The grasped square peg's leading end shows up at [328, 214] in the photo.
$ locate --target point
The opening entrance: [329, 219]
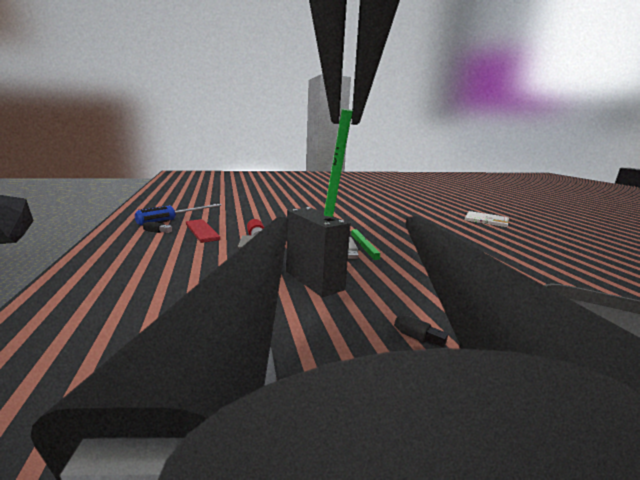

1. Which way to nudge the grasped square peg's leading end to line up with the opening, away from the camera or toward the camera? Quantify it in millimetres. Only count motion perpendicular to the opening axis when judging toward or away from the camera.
Hard to tell from this view: probably between 7 mm toward and 6 mm away. I'd look again from closer, or from another side.
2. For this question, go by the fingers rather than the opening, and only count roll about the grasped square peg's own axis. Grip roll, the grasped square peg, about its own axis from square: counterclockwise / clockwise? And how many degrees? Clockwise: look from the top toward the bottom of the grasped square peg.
Can't tell exactly from this view: somewhere between 15° clockwise and 35° counterclockwise. I'd look again from closer, or from another side.
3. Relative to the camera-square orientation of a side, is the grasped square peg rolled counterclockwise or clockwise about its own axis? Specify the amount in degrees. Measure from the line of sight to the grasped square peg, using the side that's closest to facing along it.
Hard to tell from this view: somewhere between 27° clockwise and 23° counterclockwise. A closer look or another angle would help.
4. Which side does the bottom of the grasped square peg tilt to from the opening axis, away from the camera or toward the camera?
Away
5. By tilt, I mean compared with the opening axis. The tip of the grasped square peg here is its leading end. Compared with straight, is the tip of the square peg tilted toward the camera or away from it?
The tip is tilted 9° away from the camera.
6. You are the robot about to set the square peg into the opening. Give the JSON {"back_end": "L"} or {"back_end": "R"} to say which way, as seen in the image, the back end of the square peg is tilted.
{"back_end": "R"}
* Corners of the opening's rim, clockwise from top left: [322, 219], [330, 217], [336, 220], [328, 221]
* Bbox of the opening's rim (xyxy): [322, 217, 336, 221]
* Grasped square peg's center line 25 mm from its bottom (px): [333, 185]
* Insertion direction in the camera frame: [-0.04, 0.94, 0.33]
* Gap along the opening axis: 5 mm
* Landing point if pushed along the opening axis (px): [328, 220]
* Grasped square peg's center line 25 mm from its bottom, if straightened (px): [330, 183]
